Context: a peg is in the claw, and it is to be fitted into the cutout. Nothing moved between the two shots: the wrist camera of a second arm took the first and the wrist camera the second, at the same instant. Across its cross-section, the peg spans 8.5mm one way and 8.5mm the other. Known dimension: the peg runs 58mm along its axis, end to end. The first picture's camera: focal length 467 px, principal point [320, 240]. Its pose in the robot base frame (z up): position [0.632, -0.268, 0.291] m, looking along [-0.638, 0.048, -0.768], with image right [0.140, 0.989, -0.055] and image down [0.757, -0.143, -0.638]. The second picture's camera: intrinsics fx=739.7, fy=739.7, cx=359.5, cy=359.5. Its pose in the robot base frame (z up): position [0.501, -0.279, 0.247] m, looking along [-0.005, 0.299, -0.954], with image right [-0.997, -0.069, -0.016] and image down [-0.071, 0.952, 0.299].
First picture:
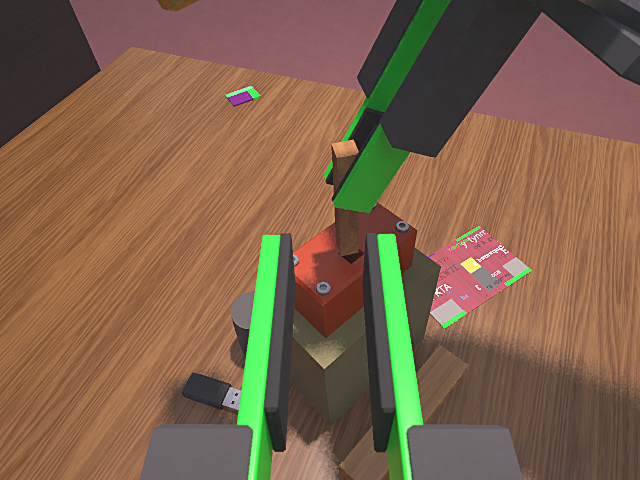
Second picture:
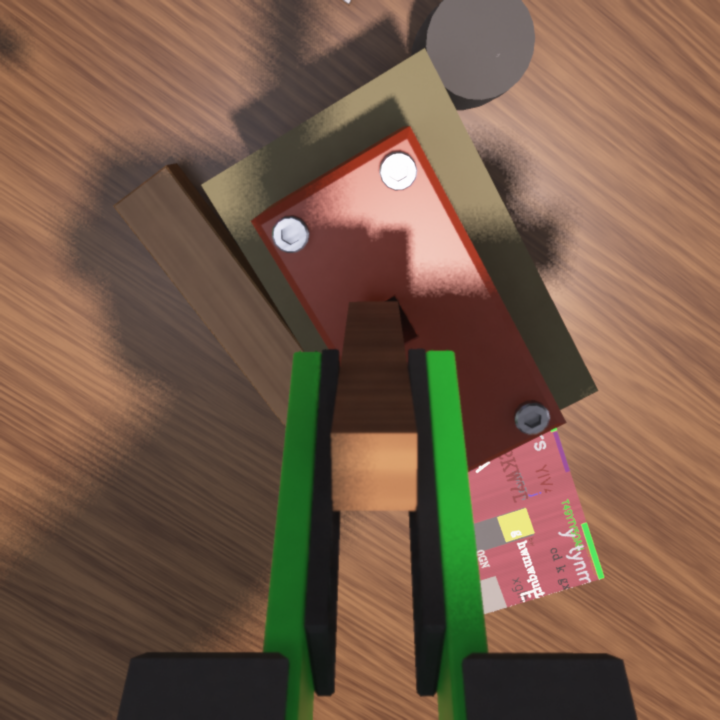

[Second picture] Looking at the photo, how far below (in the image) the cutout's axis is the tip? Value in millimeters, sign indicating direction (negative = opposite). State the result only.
-2.6
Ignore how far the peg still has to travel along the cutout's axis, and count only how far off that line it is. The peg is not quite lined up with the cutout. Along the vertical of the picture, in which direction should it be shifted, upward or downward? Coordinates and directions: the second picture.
Downward
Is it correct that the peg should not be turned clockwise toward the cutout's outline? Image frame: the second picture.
Yes
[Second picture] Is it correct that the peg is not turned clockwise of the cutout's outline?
No
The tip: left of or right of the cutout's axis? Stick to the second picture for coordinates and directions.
Left
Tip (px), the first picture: [347, 247]
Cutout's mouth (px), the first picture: [351, 253]
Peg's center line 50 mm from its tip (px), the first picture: [345, 165]
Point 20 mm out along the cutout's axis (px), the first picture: [351, 225]
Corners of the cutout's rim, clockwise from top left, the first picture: [338, 253], [351, 243], [364, 253], [351, 263]
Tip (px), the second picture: [373, 325]
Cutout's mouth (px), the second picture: [385, 327]
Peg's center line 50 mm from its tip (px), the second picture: [374, 440]
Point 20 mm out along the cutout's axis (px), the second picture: [387, 360]
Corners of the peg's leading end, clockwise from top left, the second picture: [349, 301], [397, 301], [397, 348], [349, 348]
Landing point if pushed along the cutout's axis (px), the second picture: [373, 314]
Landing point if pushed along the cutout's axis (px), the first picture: [347, 257]
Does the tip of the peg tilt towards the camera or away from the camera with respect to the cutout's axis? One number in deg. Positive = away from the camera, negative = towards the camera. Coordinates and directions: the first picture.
0
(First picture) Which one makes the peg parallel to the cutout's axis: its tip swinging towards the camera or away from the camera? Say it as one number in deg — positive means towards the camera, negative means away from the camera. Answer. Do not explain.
0
